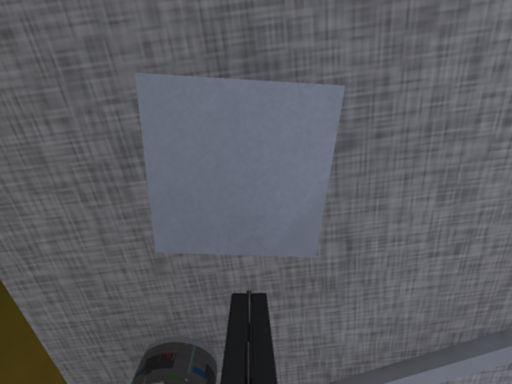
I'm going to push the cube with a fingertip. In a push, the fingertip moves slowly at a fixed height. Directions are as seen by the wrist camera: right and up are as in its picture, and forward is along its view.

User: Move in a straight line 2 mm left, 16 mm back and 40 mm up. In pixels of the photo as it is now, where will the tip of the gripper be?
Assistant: (244, 224)

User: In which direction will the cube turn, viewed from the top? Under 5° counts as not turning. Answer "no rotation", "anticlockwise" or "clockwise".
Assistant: no rotation

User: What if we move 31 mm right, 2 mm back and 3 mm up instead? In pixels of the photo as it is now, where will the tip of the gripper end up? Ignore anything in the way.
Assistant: (317, 299)

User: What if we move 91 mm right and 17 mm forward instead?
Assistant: (419, 289)

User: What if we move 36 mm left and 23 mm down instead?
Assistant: (172, 353)

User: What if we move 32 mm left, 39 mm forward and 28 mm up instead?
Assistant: (200, 230)

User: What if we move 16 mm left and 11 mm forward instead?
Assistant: (218, 294)

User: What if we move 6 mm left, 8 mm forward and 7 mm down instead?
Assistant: (237, 310)

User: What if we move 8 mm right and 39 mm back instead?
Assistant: (272, 360)
